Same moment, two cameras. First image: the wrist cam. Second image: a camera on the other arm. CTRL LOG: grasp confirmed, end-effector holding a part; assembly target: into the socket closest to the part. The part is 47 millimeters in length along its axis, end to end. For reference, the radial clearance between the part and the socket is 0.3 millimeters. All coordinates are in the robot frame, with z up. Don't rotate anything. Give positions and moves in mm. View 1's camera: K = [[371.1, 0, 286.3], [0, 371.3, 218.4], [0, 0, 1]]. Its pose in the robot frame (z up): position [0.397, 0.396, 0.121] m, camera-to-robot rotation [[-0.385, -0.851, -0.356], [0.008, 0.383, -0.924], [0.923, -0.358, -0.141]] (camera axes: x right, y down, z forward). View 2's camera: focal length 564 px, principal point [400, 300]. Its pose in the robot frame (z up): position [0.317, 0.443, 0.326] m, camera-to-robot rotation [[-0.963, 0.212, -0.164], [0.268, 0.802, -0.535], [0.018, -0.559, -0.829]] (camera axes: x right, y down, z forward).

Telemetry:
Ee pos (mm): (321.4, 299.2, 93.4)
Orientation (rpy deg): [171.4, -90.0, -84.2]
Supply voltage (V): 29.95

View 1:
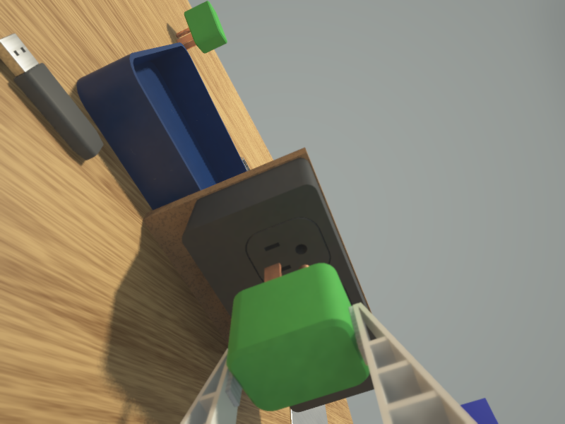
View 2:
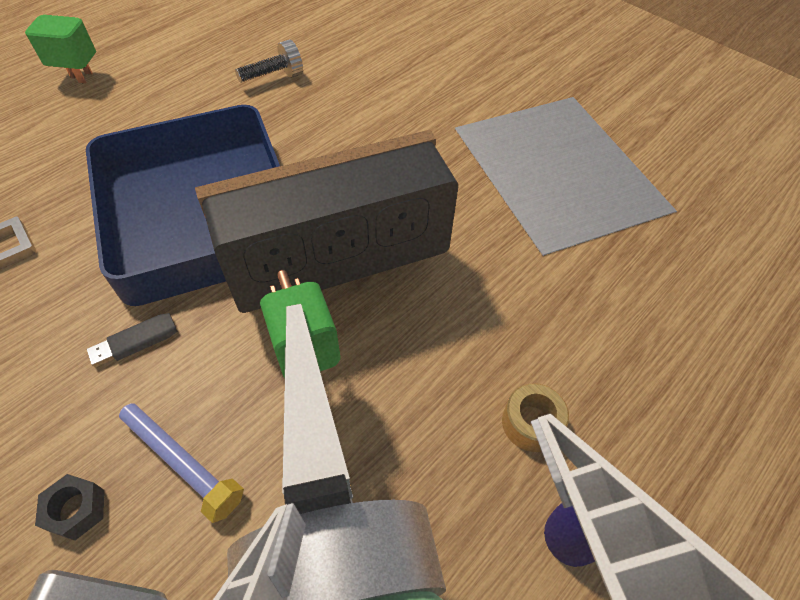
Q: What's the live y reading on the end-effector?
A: 299.2
